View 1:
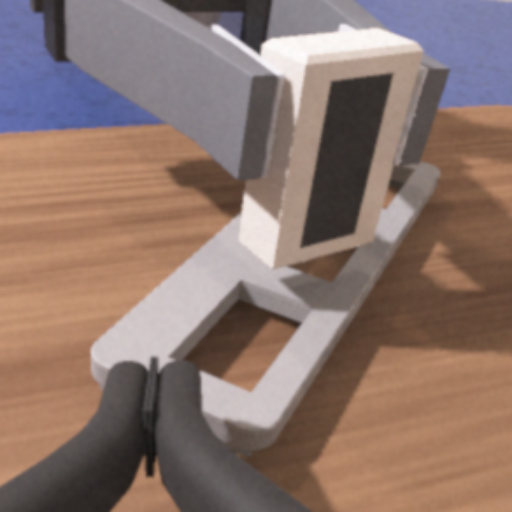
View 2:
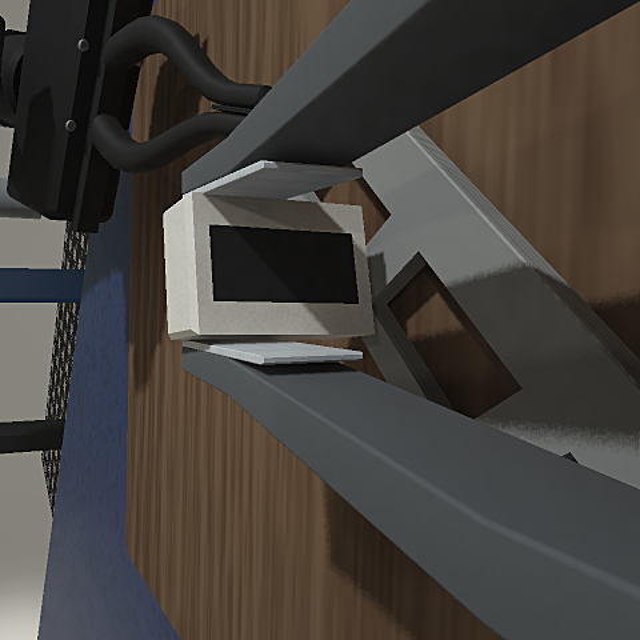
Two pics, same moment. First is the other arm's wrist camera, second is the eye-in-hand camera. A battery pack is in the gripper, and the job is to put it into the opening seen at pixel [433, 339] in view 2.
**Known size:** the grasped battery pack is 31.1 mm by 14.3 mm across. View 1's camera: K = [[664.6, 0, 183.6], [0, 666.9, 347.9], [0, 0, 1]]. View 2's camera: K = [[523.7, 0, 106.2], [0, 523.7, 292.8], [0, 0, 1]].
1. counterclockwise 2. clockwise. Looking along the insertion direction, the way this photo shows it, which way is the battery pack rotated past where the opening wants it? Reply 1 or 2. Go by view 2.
2

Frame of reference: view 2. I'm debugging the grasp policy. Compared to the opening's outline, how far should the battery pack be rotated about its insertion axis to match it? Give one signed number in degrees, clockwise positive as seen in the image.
-31°

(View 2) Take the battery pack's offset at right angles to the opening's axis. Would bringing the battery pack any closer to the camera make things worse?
No

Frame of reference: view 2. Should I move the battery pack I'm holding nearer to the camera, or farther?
I should move it nearer.

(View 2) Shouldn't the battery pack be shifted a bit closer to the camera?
Yes

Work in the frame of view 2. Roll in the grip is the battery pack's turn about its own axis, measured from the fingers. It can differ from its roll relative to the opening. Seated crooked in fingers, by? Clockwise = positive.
-9°

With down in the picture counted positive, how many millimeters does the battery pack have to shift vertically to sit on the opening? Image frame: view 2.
15.5 mm

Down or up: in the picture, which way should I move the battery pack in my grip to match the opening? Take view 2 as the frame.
down

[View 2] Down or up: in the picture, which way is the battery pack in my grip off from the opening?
up
